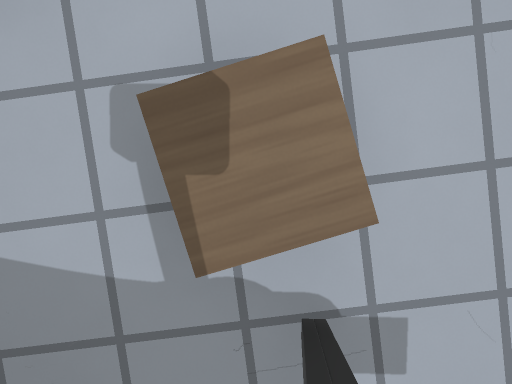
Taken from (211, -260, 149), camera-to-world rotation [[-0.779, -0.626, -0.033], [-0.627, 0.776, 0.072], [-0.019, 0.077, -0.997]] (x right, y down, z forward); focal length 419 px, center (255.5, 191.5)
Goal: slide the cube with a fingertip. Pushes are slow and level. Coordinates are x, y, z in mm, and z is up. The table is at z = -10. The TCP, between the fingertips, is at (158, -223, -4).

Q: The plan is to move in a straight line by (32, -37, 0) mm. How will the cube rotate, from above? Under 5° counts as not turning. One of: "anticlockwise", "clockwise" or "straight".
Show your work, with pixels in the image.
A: The push goes from (313, 326) to (310, 195).
In the image, it goes mostly up.
The center of mass is at (259, 159).
The push's line passes right of the center of mass.
Pushing up, right of the center of mass, turns it counterclockwise.
Answer: anticlockwise
